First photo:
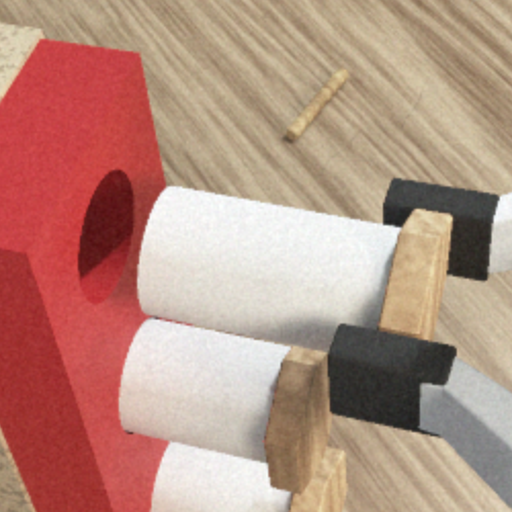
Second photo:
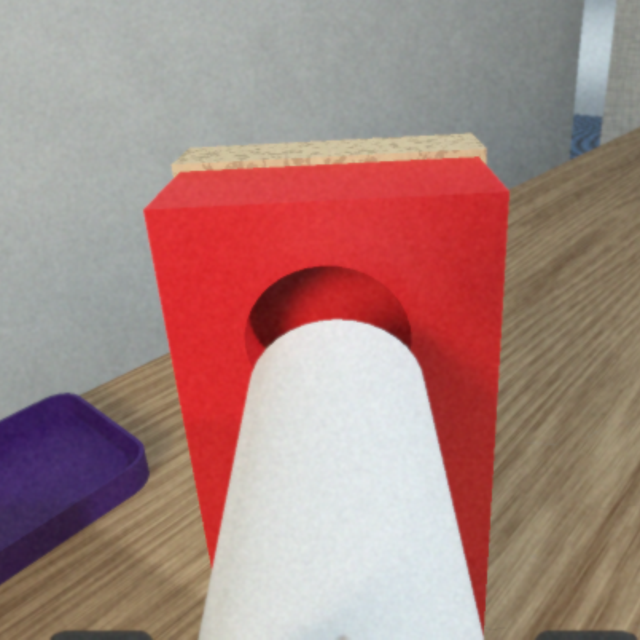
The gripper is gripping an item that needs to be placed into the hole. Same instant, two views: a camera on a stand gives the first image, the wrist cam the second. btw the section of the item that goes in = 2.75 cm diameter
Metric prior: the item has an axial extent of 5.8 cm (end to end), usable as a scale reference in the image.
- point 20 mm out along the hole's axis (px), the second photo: (324, 416)
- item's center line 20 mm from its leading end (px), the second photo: (338, 495)
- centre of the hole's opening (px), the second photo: (328, 342)
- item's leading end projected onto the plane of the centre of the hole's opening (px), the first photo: (112, 241)
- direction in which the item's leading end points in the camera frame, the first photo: [-0.95, -0.19, 0.25]
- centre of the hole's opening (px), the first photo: (107, 236)
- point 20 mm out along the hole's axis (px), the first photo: (196, 253)

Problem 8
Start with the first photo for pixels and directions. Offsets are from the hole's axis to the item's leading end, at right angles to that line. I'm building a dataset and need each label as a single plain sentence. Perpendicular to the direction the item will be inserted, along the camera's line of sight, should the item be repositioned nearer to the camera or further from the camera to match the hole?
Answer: It should be repositioned nearer to the camera.
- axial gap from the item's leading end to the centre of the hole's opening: 11.1 mm
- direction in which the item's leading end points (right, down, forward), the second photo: [-0.02, -0.42, 0.91]

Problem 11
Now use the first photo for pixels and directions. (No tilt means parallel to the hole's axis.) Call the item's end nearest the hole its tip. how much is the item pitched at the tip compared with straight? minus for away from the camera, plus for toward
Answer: +2°
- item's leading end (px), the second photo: (337, 395)
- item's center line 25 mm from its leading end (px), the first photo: (276, 273)
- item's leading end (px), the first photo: (161, 250)
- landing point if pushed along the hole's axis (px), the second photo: (337, 357)
